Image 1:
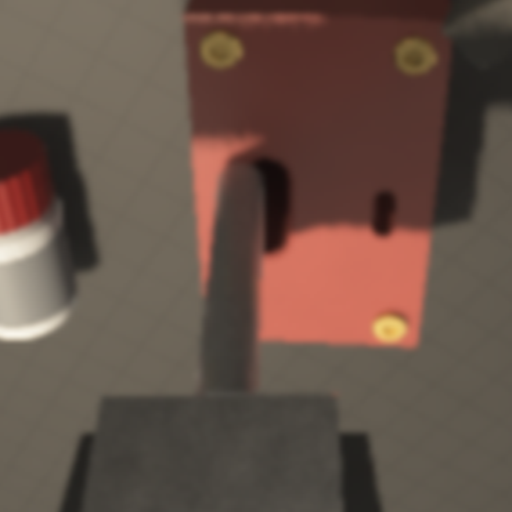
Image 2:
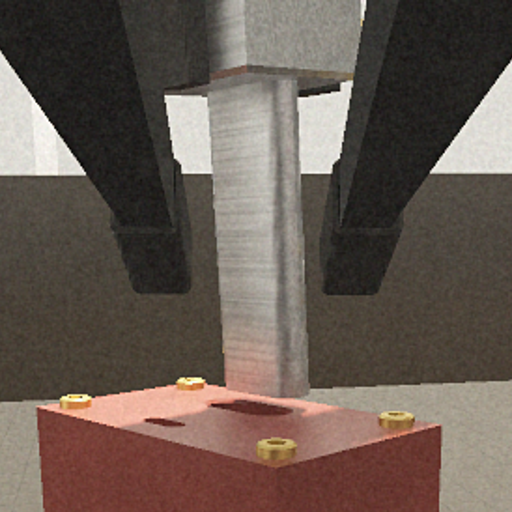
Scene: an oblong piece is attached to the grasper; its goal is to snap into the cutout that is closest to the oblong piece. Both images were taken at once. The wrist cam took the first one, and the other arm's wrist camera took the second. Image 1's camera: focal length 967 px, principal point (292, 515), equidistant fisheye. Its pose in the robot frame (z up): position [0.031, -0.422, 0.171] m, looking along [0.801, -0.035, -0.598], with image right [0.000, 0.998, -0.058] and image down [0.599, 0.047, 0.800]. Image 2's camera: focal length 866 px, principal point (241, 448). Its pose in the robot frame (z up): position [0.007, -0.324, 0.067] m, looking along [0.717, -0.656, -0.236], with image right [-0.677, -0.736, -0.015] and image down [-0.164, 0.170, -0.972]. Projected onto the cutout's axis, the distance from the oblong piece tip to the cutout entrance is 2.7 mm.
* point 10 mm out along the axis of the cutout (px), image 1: (261, 245)
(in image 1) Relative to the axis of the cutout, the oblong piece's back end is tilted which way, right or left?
right
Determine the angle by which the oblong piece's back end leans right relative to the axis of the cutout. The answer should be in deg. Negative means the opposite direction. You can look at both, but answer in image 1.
3
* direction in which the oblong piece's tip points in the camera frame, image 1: [0.00, -0.80, 0.60]
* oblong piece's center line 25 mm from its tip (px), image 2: (259, 258)
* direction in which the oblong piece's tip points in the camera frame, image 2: [0.06, 0.96, 0.27]
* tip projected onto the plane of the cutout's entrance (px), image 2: (266, 404)
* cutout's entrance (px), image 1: (266, 210)
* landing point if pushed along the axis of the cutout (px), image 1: (242, 203)
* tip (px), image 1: (240, 212)
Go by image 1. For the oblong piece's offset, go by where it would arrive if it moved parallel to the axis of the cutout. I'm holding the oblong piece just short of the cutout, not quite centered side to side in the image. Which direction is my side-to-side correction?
Rightward.
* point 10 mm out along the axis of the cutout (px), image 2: (245, 354)
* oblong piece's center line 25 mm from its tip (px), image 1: (234, 310)
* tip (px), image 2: (266, 390)
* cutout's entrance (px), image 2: (246, 406)
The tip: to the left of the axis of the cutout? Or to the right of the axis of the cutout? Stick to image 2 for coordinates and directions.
right
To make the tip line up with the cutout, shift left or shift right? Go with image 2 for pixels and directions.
left
